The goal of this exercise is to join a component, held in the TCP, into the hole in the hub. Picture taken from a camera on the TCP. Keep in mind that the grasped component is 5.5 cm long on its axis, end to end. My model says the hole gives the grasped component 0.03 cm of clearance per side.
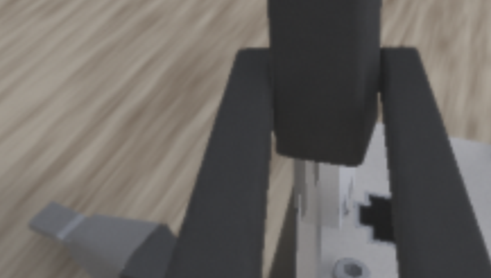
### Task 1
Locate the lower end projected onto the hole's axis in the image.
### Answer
(393, 212)
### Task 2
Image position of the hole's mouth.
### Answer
(390, 220)
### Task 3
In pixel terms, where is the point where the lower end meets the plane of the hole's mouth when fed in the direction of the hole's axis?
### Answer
(326, 211)
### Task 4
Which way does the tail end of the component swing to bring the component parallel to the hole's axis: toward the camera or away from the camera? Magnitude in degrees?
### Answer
6.7 degrees away
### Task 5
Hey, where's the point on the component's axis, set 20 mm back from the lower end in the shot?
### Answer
(328, 110)
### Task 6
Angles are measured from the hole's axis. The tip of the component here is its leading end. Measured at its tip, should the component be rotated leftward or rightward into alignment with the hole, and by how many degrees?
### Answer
Leftward, 12.6°
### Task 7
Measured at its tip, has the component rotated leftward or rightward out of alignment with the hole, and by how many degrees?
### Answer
Rightward, 12.6°
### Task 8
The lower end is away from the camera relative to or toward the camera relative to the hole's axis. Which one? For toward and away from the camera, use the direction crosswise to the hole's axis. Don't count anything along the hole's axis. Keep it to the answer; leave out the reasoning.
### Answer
toward
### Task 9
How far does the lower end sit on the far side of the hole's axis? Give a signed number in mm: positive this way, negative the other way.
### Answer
-4
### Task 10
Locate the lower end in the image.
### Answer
(329, 203)
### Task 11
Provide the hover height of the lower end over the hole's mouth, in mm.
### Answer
2
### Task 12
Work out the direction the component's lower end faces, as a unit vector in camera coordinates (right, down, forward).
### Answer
[0.01, 0.84, 0.54]
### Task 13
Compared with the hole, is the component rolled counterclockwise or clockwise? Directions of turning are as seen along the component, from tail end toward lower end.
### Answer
clockwise
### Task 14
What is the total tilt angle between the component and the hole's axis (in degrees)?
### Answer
14.2
